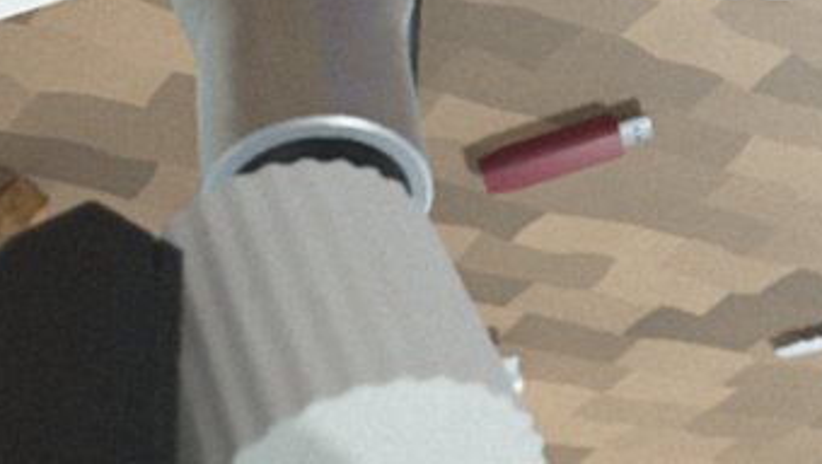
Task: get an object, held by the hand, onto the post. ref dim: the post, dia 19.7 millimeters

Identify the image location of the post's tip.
(317, 204)
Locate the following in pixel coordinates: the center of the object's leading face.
(281, 290)
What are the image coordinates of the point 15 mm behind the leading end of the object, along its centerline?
(338, 440)
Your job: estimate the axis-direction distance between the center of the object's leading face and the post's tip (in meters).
0.012 m
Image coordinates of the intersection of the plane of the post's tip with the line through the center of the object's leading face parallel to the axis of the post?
(273, 173)
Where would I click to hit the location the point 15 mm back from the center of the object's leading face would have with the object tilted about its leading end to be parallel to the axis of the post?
(294, 462)
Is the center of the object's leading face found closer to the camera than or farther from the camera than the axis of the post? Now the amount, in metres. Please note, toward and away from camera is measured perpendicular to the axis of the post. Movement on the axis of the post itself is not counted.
closer, 0.004 m
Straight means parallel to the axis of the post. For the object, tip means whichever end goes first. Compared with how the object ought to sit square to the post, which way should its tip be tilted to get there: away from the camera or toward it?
Toward it
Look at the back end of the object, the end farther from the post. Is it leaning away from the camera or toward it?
Toward it
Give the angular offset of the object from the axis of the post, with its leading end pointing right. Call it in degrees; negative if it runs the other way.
-12
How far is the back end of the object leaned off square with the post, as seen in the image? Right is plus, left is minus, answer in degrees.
12°
